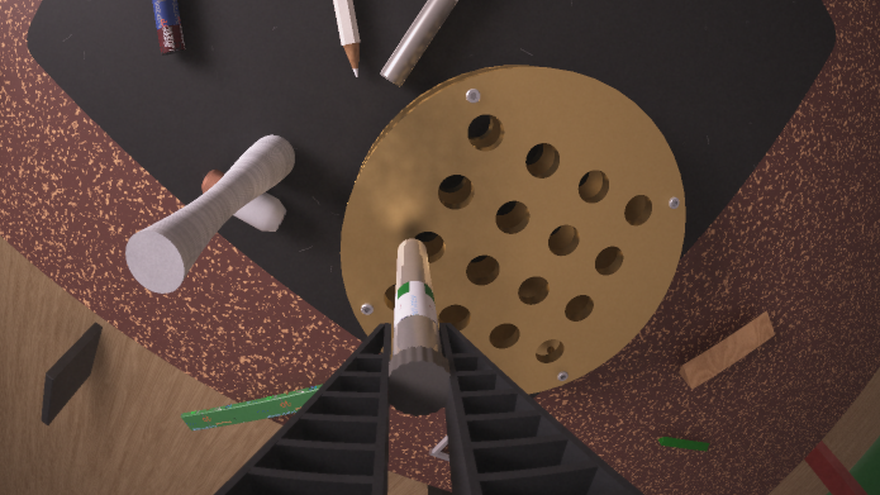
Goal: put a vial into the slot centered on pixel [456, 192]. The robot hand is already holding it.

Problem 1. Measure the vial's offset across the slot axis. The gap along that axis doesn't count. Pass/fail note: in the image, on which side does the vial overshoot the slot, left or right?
Left
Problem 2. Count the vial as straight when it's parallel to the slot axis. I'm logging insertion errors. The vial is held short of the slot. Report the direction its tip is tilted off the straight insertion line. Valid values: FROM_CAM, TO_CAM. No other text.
FROM_CAM
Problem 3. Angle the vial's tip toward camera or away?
toward
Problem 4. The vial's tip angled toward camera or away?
away
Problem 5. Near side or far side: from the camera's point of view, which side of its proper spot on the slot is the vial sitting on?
Far side
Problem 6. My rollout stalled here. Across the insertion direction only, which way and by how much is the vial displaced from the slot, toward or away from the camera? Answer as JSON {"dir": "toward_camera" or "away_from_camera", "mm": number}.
{"dir": "away_from_camera", "mm": 19.8}
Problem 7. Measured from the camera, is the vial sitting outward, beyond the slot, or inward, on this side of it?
Outward
